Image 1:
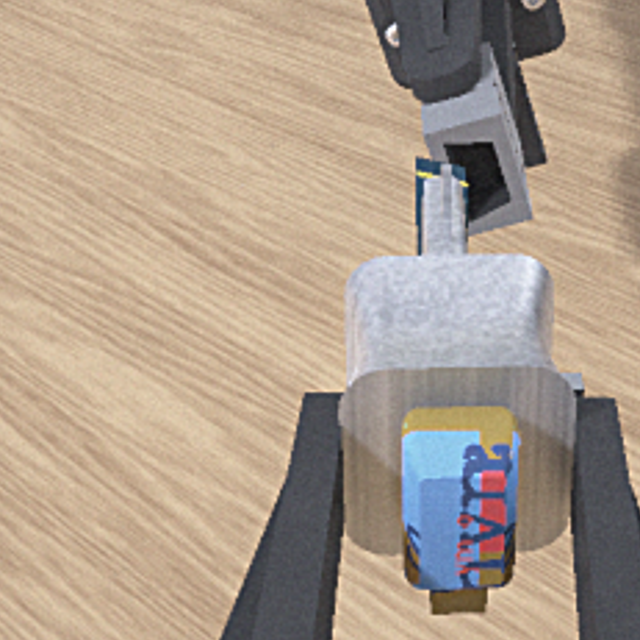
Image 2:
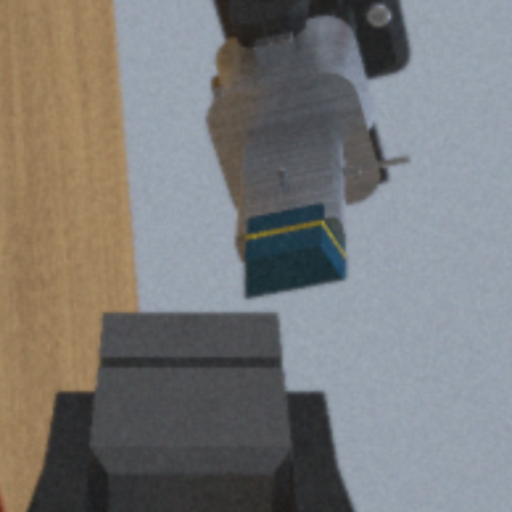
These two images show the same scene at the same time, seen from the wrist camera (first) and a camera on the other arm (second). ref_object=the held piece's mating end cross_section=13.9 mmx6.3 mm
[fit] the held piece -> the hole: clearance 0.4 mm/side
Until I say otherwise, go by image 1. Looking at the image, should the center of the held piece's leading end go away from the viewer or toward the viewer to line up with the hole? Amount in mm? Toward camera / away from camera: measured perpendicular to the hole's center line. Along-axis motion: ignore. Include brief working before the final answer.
Image 1: tip at (439, 200), hole at (479, 178)
Image 2: tip at (289, 271), hole at (190, 354)
Let g be the gap along the axis, d the offset away from image 1's camera, and s the offset to the right in image 1
s ≈ -5.8 mm
In image 1 it looks 2.3 mm out along the axis: 0.56 g + 0.83 d + 0.02 s = 2.3
In image 2 it looks 10.6 mm out along the axis: 0.61 g - 0.15 d + 0.78 s = 10.6
Solving: g = 21.9 mm, d = -11.9 mm
=> 11.9 mm away
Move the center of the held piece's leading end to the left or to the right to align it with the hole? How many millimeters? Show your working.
Tip at (439, 200), hole at (479, 178)
Gap along the axis ≈ 22.0 mm
Pushed straight in, it lands at (433, 114)
Its miss has a component of 39.5 px to the left
Scale that way ≈ 6.76 px/mm
Offset = 39.5 / 6.76 = 5.8 mm
=> 5.8 mm right
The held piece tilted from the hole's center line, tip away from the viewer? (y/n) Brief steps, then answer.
Tip at (439, 200)
50 mm back along its center line: (456, 448)
If it were straight, that would be at (462, 479)
The difference has a component of 30.8 px toward the viewer
At about 7.26 px/mm, that's 30.8 / 7.26 = 4.2 mm
Its back end leans asin(4.2 / 50) = 5° that way, so its tip points away from the viewer
=> yes
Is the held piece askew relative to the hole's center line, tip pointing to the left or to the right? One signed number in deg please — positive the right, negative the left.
0
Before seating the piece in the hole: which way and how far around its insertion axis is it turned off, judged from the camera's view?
clockwise 17°
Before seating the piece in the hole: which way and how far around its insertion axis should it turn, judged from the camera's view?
counterclockwise 17°
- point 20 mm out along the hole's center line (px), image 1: (489, 258)
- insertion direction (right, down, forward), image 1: [-0.06, -0.50, 0.87]
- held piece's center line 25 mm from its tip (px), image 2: (292, 173)
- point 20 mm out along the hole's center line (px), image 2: (190, 257)
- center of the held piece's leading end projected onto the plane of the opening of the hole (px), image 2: (301, 379)
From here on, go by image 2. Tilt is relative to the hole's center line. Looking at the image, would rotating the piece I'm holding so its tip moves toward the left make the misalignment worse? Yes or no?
Yes
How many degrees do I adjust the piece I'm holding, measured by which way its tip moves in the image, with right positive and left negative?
5°
